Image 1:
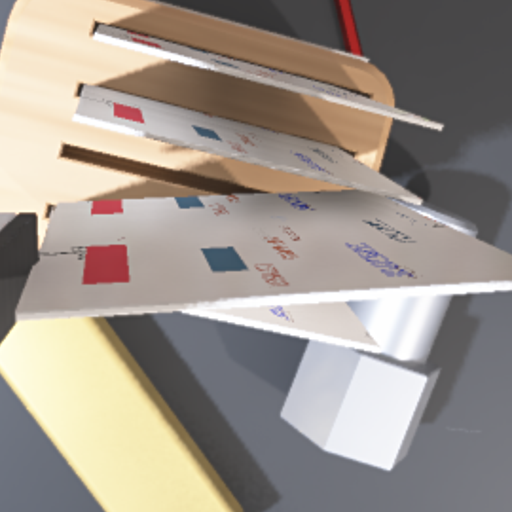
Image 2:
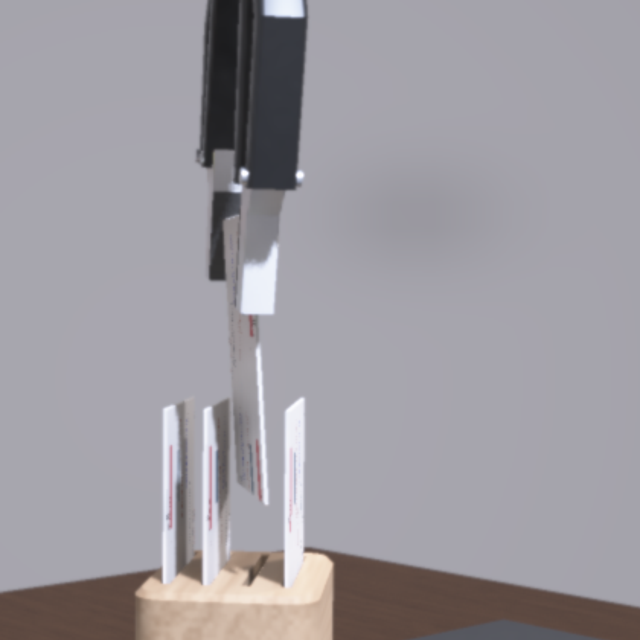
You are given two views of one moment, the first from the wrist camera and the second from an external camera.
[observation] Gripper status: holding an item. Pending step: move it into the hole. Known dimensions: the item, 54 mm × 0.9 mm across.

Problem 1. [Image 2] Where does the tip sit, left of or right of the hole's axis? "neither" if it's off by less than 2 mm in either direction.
neither
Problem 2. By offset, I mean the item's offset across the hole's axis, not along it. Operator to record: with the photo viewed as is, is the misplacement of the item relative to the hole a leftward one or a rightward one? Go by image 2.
Leftward
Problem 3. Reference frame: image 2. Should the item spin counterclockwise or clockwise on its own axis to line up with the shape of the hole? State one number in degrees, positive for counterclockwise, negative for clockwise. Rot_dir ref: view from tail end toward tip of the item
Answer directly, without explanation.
-16
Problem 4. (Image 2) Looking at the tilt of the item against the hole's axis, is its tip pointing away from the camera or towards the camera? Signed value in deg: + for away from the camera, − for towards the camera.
0
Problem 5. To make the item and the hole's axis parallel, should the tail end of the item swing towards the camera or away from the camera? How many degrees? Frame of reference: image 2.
0 deg
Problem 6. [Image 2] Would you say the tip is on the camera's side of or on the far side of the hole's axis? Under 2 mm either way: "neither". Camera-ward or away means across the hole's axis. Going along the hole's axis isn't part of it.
neither
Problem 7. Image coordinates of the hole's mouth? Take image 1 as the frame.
(204, 184)
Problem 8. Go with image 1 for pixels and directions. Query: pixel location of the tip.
(217, 197)
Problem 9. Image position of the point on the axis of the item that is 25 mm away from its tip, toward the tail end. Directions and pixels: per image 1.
(233, 216)
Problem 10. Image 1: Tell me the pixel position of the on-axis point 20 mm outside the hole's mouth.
(214, 201)
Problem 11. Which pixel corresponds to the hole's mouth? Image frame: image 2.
(255, 569)
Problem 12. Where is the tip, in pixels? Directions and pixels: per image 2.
(251, 493)
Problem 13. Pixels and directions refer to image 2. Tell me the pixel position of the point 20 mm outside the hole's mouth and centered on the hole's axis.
(256, 505)
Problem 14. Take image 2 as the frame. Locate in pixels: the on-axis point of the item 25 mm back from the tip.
(247, 413)
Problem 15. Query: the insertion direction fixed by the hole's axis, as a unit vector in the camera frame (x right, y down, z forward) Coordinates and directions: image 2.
[0.00, 1.00, 0.06]
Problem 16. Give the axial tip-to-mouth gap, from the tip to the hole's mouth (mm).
24
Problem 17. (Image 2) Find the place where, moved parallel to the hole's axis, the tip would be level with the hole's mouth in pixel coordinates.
(251, 569)
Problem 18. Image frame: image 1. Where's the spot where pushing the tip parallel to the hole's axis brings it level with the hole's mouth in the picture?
(205, 177)
